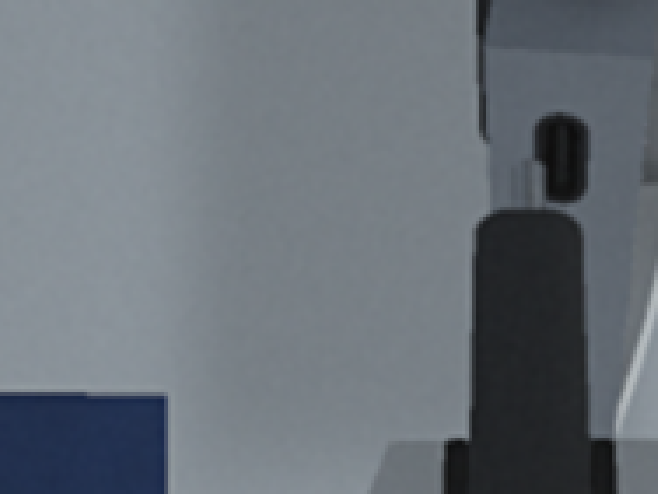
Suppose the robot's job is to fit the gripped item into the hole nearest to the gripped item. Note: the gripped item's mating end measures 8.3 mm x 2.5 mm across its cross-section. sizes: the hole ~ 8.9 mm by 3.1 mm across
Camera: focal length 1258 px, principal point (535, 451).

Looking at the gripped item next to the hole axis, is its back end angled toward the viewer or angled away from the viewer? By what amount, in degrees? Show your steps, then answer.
If it were straight, the gripped item would be seen about 46° from end-on
It's seen about 48° from end-on
Its back end leans 48 - 46 = 2° away from the viewer, so its tip points toward the viewer
Answer: 2° away

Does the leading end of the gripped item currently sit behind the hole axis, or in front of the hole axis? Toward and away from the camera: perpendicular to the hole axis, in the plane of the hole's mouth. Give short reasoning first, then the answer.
Tip at (528, 194), hole at (561, 160)
Gap along the axis ≈ 7.3 mm
Pushed straight in, it lands at (537, 129)
Its miss has a component of 26.9 px toward the viewer
Scale that way ≈ 8.87 px/mm
Offset = 26.9 / 8.87 = 3.0 mm
Answer: In front

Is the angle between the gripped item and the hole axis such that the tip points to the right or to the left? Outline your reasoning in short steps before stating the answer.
Tip at (528, 194)
20 mm back along its center line: (529, 406)
If it were straight, that would be at (499, 400)
The difference has a component of 30.7 px to the right
At about 14.06 px/mm, that's 30.7 / 14.06 = 2.2 mm
Its back end leans asin(2.2 / 20) = 6° that way, so its tip points to the left
Answer: Left

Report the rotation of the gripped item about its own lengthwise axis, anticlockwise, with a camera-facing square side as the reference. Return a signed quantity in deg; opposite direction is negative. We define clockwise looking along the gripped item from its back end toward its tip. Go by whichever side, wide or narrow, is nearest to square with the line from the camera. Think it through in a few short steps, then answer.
Across its tip, its midline runs from (512, 194) to (544, 194)
Square to the camera, that would run from (512, 194) to (544, 194)
So it's rolled about 0°
Answer: 0

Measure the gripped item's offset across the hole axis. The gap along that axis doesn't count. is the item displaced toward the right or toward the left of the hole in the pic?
toward the left
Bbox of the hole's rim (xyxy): [543, 120, 580, 197]
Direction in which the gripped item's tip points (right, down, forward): [-0.01, -0.86, 0.51]
